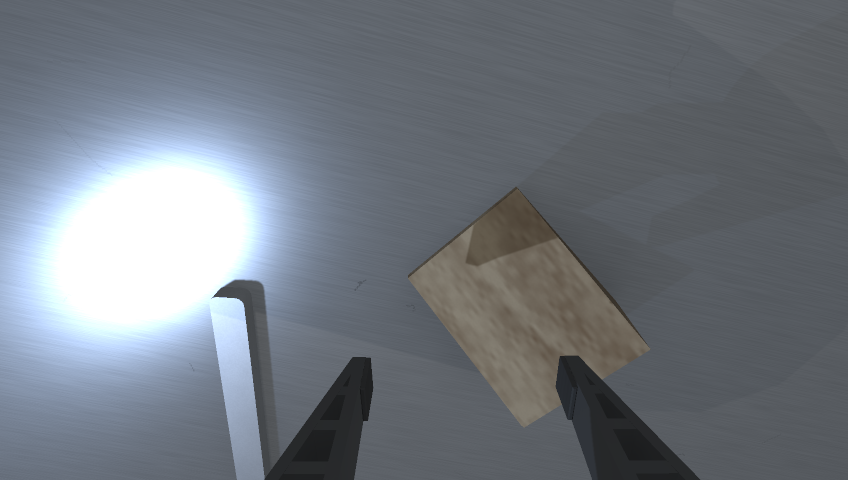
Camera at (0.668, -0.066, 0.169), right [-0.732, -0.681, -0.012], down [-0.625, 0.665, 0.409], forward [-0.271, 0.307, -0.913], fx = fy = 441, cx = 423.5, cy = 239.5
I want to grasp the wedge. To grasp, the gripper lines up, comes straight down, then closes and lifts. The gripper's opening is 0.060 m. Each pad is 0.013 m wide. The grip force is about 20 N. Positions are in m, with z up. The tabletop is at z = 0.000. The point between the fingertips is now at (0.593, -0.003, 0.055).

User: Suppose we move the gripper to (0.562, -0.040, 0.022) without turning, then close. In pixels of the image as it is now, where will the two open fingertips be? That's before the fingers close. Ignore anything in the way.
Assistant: (504, 302) and (660, 301)

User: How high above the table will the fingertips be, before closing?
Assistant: 0.022 m

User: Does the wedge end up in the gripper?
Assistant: No.
